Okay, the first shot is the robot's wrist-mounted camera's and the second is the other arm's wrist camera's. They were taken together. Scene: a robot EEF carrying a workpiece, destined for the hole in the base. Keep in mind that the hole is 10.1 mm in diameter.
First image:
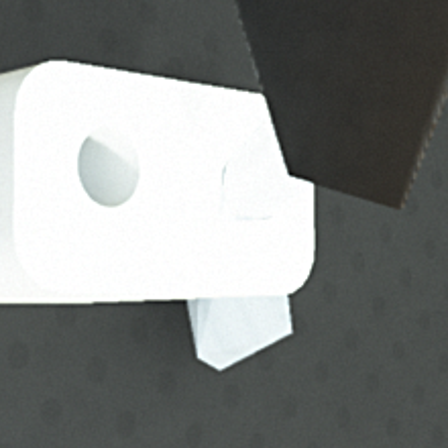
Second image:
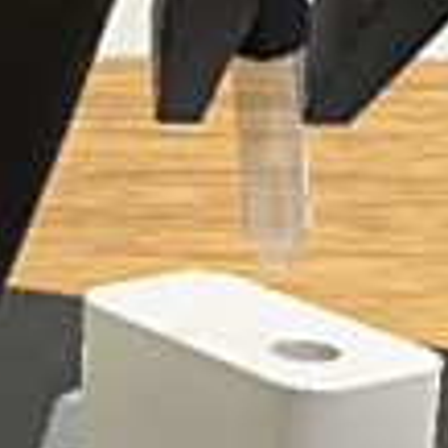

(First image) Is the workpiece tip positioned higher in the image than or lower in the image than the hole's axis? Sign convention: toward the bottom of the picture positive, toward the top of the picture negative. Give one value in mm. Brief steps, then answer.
Tip at (225, 215), hole at (109, 167)
Gap along the axis ≈ 7.5 mm
Pushed straight in, it lands at (184, 219)
Its miss has a component of 61.3 px toward the bottom of the picture
Scale that way ≈ 7.99 px/mm
Offset = 61.3 / 7.99 = 7.7 mm
Answer: 7.7
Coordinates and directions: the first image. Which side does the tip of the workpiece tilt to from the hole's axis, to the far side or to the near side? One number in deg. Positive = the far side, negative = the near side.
13
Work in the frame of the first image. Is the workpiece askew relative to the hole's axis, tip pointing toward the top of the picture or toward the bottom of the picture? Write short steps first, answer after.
Tip at (225, 215)
10 mm back along its center line: (262, 178)
If it were straight, that would be at (284, 210)
The difference has a component of 34.1 px toward the top of the picture
At about 8.4 px/mm, that's 34.1 / 8.4 = 4.1 mm
Its rear end leans asin(4.1 / 10) = 24° that way, so its tip points toward the bottom of the picture
Answer: down
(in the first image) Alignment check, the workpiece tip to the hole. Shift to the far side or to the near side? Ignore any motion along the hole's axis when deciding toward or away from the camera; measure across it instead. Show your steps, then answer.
The first image: tip at (225, 215), hole at (109, 167)
The second image: tip at (278, 268), hole at (305, 350)
Let g be the gap along the axis, d the offset away from the first image's camera, and s the offset downward in the first image
s ≈ 7.7 mm
In the first image it looks 13.4 mm out along the axis: 0.64 g + 0.77 d - 0.03 s = 13.4
In the second image it looks 11.1 mm out along the axis: 0.95 g + 0.18 d + 0.24 s = 11.1
Solving: g = 7.6 mm, d = 11.4 mm
Answer: near side
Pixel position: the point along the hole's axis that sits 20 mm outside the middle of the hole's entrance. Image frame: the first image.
(223, 150)
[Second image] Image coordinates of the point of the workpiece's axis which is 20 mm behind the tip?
(272, 155)
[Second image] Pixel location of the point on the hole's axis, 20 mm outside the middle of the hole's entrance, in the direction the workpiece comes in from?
(316, 205)
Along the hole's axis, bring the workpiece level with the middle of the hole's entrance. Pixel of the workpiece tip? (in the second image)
(274, 319)
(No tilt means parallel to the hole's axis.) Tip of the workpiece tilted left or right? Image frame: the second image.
Right
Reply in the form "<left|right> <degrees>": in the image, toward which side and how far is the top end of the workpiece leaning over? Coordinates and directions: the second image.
left 5
